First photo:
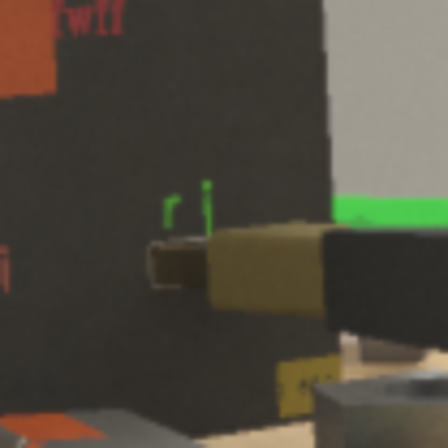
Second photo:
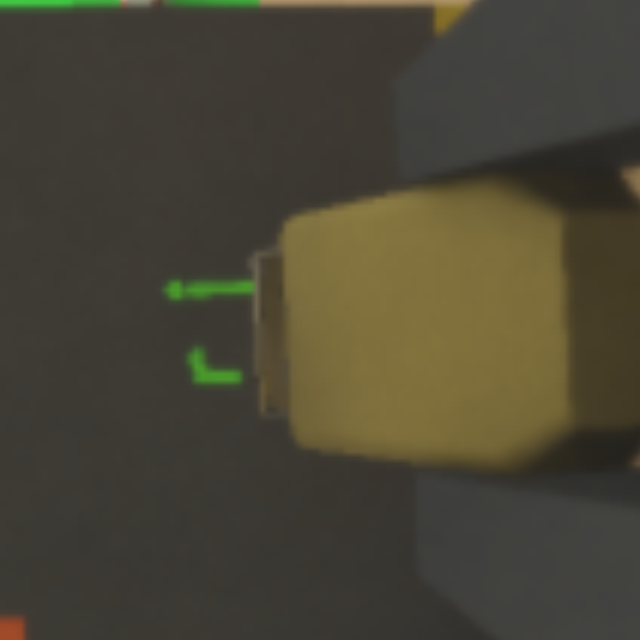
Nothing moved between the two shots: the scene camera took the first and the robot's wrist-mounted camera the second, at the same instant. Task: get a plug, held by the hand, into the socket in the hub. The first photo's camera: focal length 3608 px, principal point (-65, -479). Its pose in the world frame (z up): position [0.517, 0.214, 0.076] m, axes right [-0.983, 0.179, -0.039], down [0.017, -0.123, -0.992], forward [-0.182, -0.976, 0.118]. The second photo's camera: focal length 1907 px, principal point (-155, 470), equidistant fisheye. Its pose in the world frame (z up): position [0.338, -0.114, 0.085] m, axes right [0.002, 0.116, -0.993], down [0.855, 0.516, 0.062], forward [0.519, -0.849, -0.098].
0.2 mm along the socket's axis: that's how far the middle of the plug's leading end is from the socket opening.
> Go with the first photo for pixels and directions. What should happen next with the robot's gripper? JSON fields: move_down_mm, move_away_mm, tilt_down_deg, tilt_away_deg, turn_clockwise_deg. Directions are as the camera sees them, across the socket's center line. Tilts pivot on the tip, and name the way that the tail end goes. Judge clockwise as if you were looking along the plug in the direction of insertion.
{"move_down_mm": 0.0, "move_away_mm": -0.1, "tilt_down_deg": 0, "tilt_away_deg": 0, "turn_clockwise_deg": 0}
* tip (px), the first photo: (189, 261)
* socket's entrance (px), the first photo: (188, 261)
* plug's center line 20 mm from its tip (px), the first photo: (299, 268)
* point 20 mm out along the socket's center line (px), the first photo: (298, 268)
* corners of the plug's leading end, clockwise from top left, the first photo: (153, 246), (223, 239), (225, 275), (155, 283)
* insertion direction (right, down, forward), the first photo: [-0.62, 0.12, 0.78]
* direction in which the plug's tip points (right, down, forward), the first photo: [-0.62, 0.12, 0.78]
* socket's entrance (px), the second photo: (290, 333)
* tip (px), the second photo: (291, 332)
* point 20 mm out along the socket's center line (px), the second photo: (387, 329)
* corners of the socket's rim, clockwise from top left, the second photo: (257, 256), (315, 254), (323, 410), (265, 414)
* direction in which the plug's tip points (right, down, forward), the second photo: [-0.10, -0.06, 0.99]
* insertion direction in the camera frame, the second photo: [-0.10, -0.05, 0.99]
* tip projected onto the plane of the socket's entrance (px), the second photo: (290, 332)
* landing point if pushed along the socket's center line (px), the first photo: (188, 261)
